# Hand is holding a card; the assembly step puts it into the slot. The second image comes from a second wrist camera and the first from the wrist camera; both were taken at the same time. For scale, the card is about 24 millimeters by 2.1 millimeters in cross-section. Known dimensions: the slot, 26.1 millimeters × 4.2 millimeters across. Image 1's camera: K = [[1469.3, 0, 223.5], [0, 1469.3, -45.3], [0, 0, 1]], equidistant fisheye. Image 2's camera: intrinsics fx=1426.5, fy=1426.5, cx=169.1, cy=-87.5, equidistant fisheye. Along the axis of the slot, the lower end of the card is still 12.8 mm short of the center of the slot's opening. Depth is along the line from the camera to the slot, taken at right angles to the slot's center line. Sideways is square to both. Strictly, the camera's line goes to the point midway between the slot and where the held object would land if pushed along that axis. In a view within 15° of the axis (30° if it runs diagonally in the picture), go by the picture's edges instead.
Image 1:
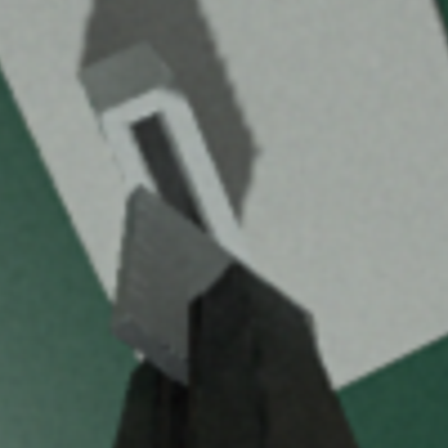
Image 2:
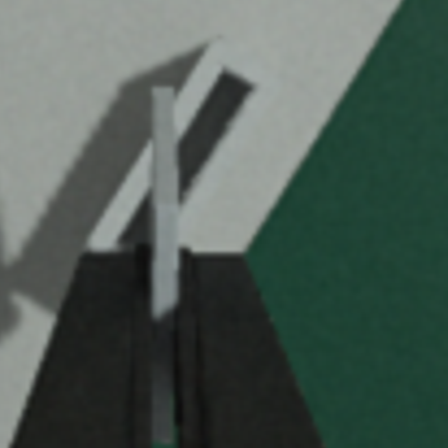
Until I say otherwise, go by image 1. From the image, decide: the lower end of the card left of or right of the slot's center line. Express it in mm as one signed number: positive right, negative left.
0.8
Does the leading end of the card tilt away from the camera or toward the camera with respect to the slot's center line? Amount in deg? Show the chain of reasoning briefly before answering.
Leading end at [221, 256]
10 mm back along its center line: [223, 296]
If it were straight, that would be at [249, 300]
The difference has a component of 15.4 px toward the camera
At about 8.3 px/mm, that's 15.4 / 8.3 = 1.9 mm
Its tail end leans asin(1.9 / 10) = 11° that way, so its leading end points away from the camera
=> 11° away
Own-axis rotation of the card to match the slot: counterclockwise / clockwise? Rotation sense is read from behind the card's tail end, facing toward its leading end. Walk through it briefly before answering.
Across its leading end, its midline runs from [133, 188] to [307, 319]
Matched to the slot, that would run from [180, 157] to [260, 349]
So it's rolled about 29° counterclockwise
=> Clockwise
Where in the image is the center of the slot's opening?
[187, 212]
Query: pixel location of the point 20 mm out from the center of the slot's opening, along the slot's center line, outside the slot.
[237, 295]
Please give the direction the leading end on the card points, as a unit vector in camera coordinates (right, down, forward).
[-0.01, -0.21, 0.98]
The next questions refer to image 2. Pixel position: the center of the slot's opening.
[178, 172]
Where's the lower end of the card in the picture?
[160, 190]
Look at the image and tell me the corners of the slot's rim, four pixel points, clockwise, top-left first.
[221, 69], [252, 88], [136, 273], [106, 254]
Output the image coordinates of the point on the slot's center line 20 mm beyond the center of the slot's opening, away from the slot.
[162, 198]
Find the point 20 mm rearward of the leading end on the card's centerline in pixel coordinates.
[161, 271]
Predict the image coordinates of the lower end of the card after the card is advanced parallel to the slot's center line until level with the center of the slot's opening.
[170, 174]
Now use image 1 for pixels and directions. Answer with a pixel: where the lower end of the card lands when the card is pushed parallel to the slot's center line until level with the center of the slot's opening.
[190, 205]
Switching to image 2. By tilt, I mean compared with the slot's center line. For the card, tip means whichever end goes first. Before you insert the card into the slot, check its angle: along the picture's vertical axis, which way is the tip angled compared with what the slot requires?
Up
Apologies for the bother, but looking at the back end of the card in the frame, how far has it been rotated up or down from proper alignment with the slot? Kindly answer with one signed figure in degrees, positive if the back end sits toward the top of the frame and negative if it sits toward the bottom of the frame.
-15°
